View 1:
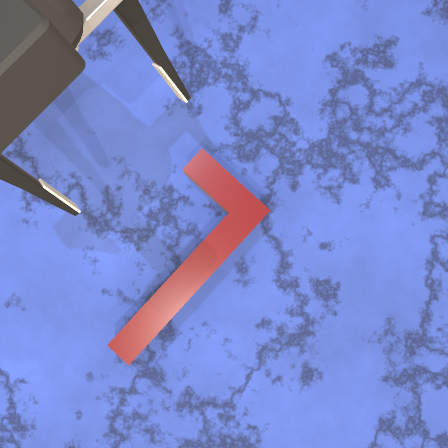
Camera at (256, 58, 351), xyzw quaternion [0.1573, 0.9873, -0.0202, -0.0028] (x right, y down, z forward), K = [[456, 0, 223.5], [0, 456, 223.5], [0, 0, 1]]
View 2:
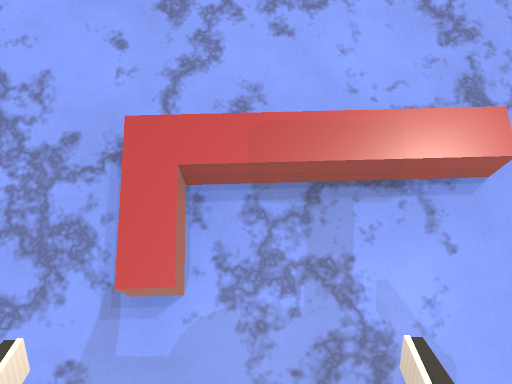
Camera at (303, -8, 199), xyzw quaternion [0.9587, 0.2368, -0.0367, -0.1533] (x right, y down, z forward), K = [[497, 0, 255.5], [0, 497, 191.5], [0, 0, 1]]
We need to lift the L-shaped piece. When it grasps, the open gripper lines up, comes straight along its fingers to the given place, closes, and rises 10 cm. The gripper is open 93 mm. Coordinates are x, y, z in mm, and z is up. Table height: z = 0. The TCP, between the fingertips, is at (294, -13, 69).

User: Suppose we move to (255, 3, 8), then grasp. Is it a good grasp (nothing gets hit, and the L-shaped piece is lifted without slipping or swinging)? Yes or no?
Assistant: Yes

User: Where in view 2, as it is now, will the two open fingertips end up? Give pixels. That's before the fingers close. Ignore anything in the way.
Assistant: (36, 268) and (279, 266)
